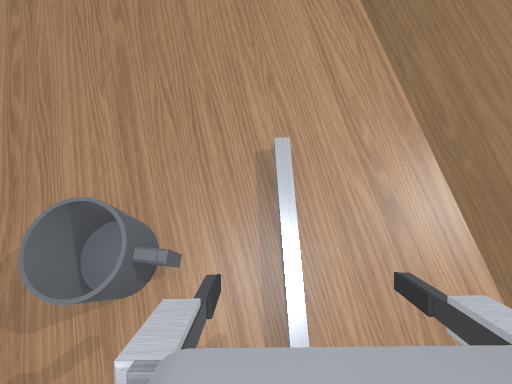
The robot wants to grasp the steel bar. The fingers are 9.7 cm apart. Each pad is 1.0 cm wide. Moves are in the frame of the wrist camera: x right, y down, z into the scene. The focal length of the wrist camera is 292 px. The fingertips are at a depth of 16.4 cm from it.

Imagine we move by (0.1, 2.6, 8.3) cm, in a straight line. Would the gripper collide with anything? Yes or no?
No

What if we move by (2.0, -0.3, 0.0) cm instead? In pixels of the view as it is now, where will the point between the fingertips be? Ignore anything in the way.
(341, 276)

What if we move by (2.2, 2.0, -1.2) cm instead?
(352, 327)

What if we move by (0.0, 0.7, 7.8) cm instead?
(290, 261)

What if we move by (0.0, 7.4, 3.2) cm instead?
(298, 377)

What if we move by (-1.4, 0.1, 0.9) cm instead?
(280, 277)

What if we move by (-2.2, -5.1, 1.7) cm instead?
(267, 191)

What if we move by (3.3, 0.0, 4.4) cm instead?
(342, 262)
